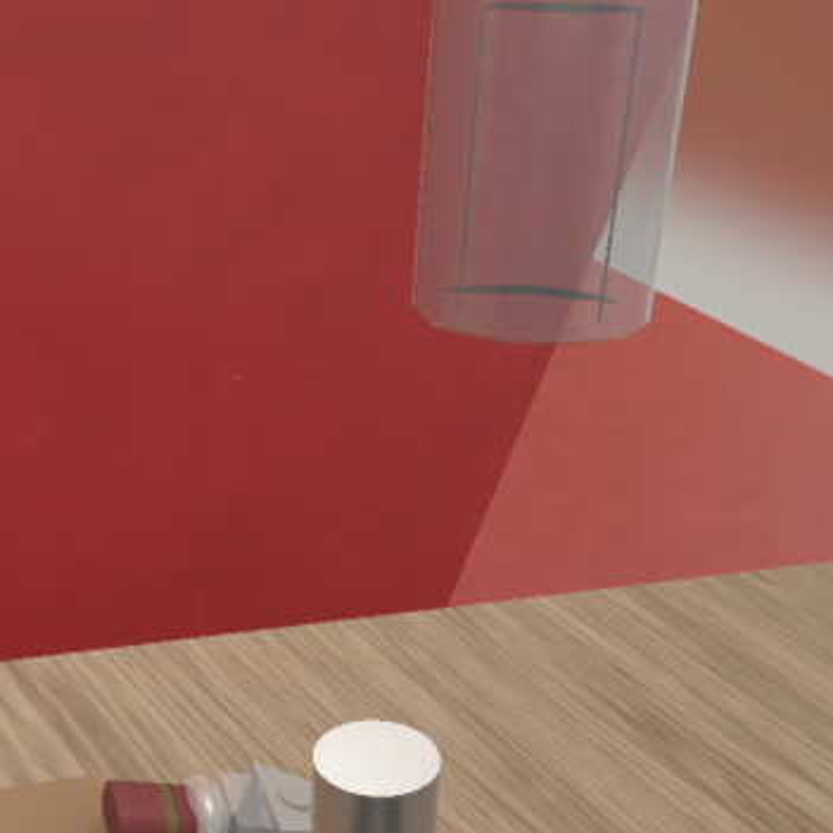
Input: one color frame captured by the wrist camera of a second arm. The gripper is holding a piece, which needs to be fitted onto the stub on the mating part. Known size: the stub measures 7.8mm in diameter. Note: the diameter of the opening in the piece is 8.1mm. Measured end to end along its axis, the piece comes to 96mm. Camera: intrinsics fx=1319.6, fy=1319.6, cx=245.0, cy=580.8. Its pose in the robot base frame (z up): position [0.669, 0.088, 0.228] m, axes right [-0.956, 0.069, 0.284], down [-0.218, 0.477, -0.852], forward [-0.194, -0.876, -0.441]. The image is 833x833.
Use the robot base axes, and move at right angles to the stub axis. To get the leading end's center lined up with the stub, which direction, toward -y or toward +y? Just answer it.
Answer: +y

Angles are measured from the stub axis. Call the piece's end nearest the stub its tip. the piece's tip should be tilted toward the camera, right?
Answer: no

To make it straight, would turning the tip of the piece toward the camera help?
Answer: No

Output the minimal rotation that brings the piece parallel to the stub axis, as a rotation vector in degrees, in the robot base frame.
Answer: [-1, 1, 0]

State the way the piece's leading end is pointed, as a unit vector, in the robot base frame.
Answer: [-0.27, 0.02, -0.96]

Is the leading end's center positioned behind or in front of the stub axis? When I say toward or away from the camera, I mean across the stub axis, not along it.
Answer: Behind

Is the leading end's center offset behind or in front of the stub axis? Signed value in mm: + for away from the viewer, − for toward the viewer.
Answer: 8.8

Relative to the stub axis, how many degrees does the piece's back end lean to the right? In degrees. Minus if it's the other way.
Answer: 1

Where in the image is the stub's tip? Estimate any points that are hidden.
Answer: [376, 756]

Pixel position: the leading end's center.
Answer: [528, 312]

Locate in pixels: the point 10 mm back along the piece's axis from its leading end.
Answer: [548, 129]

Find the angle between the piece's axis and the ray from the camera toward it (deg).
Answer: 75

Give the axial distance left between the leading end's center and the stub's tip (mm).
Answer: 25.5

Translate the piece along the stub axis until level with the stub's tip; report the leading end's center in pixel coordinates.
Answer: [492, 688]
